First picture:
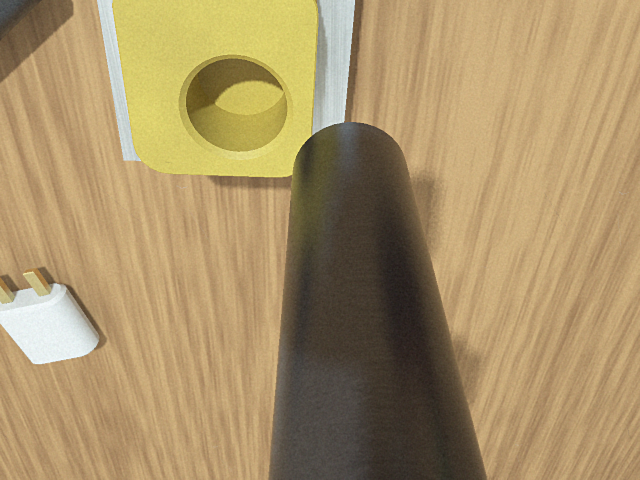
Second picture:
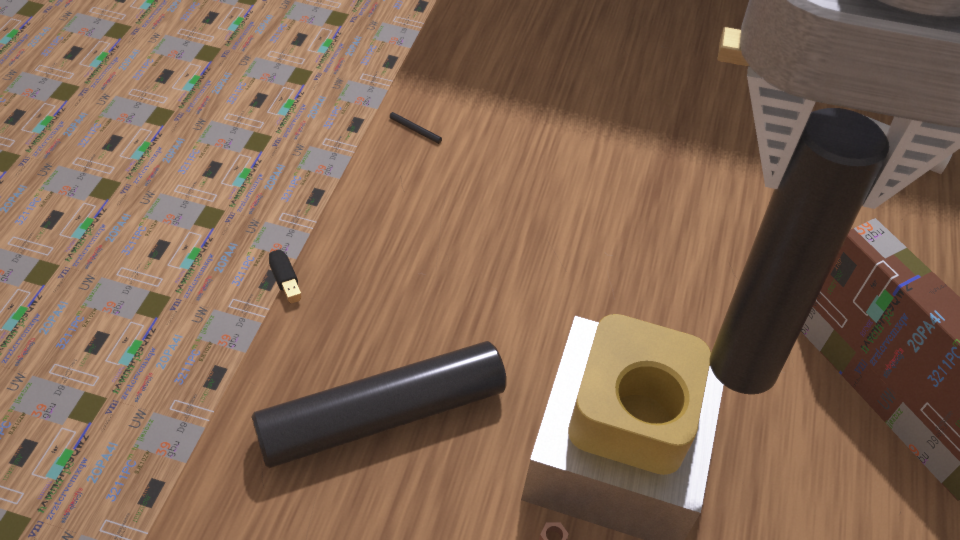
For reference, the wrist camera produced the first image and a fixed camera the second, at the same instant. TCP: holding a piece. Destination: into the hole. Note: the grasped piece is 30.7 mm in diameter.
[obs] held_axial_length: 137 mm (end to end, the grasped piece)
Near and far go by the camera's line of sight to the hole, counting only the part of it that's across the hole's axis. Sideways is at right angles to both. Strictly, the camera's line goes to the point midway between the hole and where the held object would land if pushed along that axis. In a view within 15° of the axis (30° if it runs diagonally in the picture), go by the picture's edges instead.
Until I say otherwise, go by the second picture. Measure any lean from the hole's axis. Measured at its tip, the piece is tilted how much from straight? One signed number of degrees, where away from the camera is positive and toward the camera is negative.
-3°

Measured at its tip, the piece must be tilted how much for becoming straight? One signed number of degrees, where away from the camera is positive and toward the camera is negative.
+3°

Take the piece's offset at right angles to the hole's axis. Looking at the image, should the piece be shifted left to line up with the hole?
Yes

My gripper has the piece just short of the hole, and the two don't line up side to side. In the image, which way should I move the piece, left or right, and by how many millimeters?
Left, 32.6 mm

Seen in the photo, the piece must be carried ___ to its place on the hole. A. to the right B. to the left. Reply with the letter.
B

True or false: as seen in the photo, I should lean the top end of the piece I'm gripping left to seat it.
False
